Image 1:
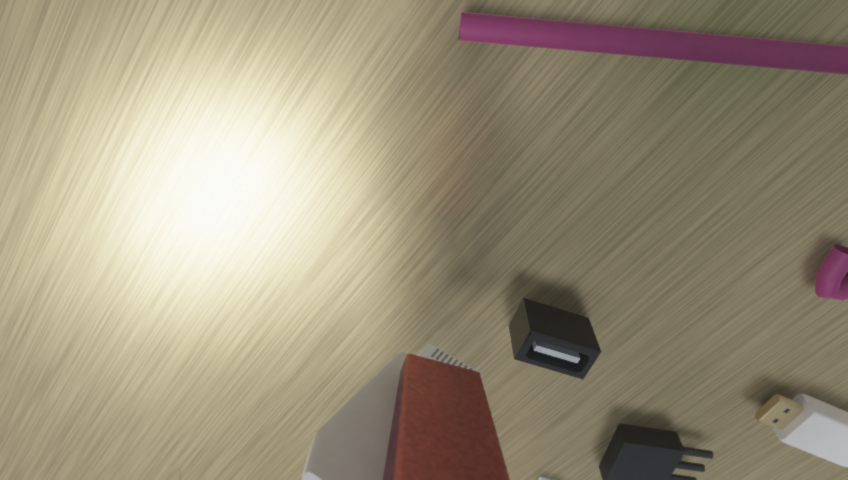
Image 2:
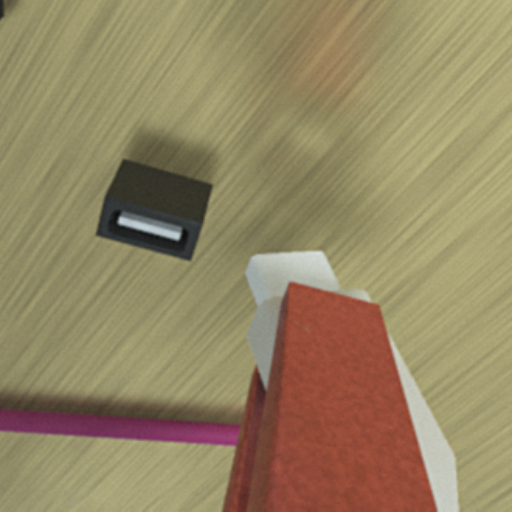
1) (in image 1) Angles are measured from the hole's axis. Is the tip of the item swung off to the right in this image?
Yes.
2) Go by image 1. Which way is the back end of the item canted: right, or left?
It's canted left.
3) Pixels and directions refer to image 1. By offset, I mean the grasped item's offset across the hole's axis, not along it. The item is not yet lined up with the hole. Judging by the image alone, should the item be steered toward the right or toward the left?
Toward the right
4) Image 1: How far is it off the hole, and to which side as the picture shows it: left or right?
21.2 mm to the left
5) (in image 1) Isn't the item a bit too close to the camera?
Yes
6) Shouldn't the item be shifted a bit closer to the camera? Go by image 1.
No
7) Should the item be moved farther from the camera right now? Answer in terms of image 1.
Yes
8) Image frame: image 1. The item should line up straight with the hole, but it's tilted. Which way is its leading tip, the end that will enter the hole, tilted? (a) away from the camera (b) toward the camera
a
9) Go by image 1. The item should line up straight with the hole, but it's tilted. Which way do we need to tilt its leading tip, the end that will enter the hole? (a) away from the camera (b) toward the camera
b
